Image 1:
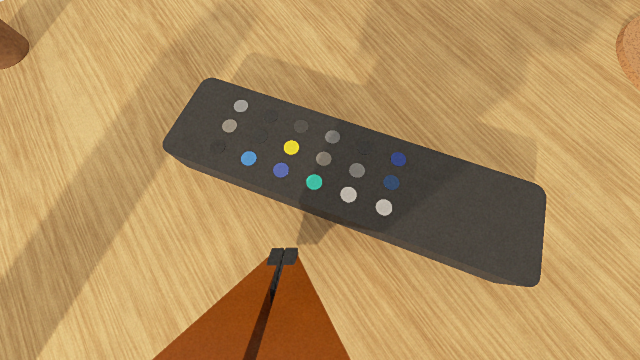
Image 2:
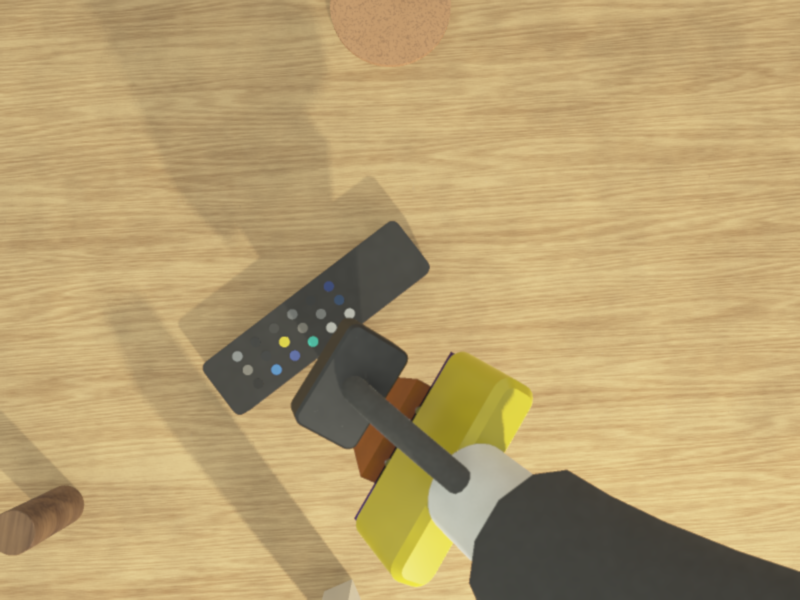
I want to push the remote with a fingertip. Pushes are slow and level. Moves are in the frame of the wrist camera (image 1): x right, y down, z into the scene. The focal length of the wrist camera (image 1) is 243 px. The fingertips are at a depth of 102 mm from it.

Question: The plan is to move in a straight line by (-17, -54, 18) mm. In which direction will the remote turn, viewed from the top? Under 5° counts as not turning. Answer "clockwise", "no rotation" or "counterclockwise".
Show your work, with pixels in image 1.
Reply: The push goes from (285, 264) to (256, 141).
In image 1, it goes mostly up.
The center of mass is at (346, 174).
The push's line passes left of the center of mass.
Pushing up, left of the center of mass, turns it clockwise.
Answer: clockwise
